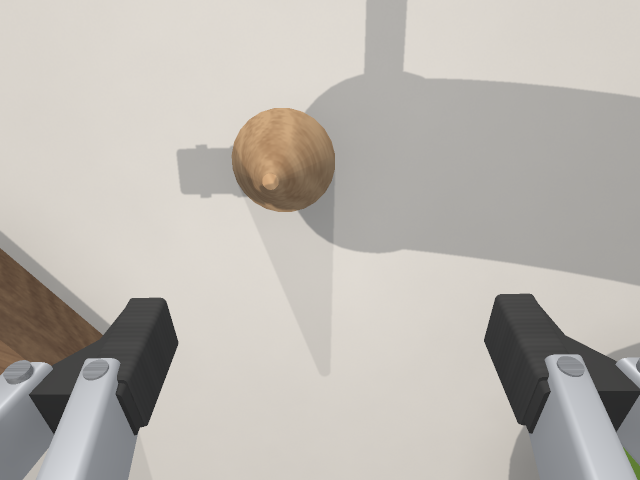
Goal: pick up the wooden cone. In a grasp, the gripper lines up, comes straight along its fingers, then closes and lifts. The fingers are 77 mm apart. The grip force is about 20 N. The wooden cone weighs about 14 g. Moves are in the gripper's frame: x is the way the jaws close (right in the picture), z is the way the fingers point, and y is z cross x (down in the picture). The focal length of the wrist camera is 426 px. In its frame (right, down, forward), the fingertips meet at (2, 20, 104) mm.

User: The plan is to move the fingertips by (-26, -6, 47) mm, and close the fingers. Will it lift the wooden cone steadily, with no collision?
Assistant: No.
